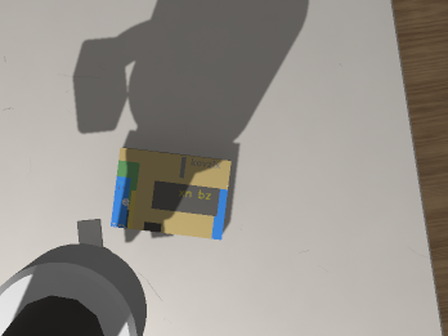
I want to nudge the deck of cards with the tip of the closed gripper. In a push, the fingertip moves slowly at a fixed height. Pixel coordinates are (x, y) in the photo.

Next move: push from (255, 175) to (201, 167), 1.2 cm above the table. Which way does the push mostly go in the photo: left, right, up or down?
left

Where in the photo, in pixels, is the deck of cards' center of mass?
(171, 192)

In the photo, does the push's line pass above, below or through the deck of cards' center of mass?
Above it

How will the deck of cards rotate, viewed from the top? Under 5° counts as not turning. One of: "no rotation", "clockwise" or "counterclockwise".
counterclockwise
